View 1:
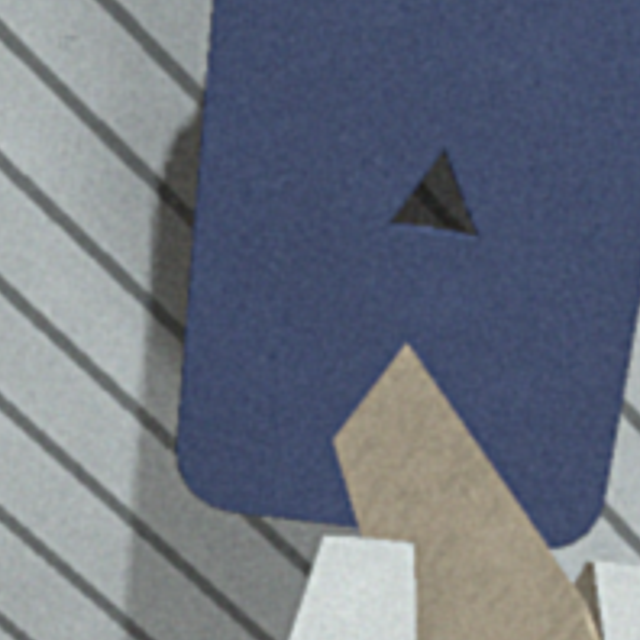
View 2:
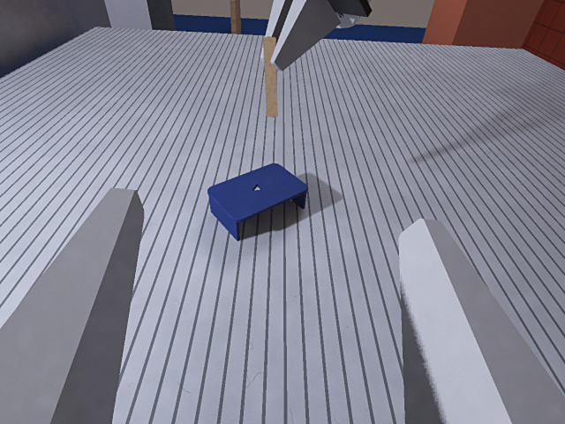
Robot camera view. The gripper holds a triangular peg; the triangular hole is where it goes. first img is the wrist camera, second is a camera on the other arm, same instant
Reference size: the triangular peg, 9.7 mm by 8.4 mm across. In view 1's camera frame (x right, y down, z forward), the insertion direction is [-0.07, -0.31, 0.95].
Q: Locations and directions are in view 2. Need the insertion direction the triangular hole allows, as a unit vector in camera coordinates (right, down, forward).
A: [-0.05, 0.75, 0.66]

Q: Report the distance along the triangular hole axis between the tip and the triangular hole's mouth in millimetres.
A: 74.6 mm

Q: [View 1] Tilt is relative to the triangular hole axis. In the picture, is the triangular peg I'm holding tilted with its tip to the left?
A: Yes

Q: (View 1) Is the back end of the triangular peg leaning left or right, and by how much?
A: Right, 6°

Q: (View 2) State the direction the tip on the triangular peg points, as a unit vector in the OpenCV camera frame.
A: [0.01, 0.80, 0.59]

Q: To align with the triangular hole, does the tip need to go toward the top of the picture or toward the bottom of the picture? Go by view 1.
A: up

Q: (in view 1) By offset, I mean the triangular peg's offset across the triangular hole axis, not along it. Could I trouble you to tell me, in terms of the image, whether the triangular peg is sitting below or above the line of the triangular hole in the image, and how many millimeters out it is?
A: Below, 11.5 mm

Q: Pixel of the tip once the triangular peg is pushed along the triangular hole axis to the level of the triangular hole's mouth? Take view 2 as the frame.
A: (270, 185)

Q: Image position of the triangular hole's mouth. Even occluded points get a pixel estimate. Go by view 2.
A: (257, 187)

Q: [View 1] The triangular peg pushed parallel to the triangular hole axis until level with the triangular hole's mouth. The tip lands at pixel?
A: (391, 295)

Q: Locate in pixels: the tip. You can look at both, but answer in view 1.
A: (397, 412)

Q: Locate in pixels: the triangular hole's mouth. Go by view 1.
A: (436, 204)

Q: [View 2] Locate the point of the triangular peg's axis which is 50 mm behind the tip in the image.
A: (269, 52)

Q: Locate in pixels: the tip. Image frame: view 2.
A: (271, 115)

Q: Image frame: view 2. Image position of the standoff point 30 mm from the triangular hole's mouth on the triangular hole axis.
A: (257, 162)

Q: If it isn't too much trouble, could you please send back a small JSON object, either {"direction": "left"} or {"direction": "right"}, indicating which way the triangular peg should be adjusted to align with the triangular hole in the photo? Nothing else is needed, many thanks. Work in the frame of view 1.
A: {"direction": "right"}

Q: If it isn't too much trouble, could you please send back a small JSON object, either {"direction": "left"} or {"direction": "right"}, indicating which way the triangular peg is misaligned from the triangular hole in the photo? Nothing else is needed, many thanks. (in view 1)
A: {"direction": "left"}

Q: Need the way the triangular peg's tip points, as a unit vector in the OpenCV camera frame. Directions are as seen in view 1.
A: [-0.17, -0.33, 0.93]

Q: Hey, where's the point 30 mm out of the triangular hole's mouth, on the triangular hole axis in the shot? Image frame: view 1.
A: (446, 222)
